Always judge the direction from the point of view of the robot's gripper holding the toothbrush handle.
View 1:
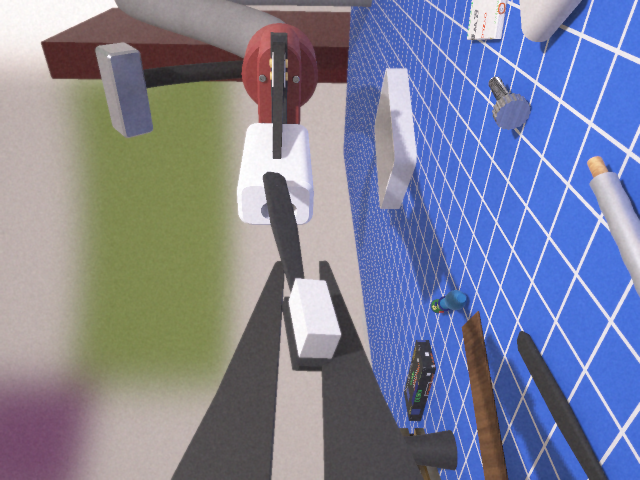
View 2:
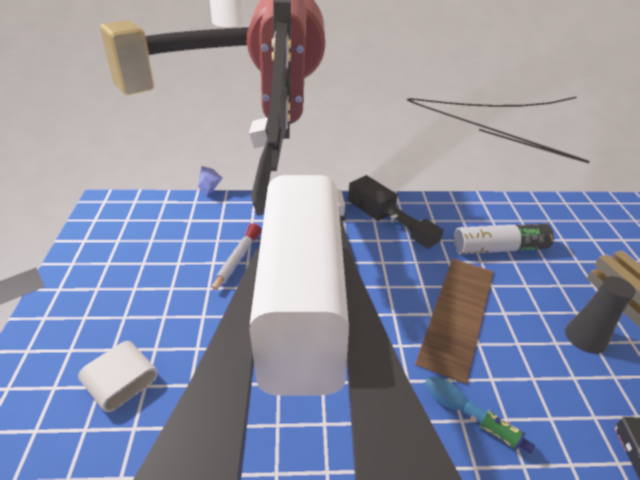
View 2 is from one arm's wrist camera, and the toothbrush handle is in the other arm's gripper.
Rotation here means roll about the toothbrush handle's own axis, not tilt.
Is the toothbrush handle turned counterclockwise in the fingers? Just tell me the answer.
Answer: No

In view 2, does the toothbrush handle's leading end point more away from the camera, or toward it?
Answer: Toward

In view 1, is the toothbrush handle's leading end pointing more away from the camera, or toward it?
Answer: Away
